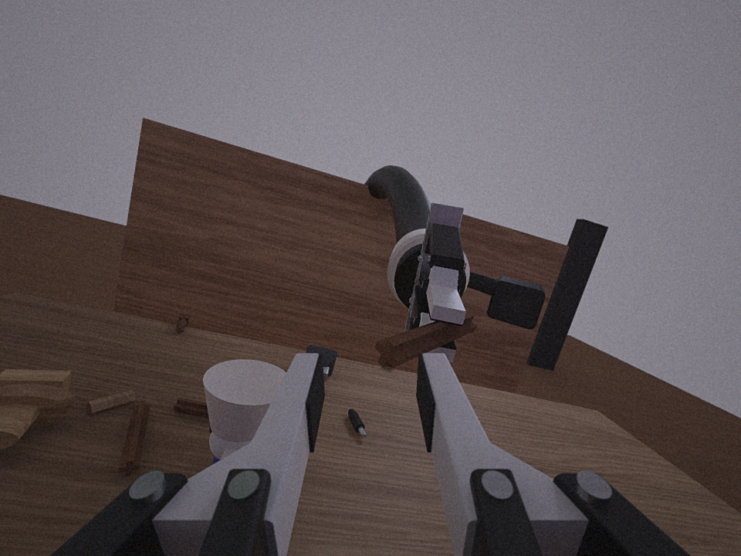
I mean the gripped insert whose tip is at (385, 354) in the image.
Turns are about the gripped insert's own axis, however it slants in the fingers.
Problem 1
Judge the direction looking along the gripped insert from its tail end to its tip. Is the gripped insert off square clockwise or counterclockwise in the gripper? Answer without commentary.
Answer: Counterclockwise

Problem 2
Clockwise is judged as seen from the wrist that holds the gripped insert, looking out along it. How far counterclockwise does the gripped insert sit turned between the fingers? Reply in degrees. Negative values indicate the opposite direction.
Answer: 16

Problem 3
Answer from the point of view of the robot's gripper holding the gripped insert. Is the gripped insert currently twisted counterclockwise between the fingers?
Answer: Yes

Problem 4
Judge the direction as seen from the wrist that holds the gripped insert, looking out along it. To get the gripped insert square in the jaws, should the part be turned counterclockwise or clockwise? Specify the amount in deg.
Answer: 16 degrees clockwise
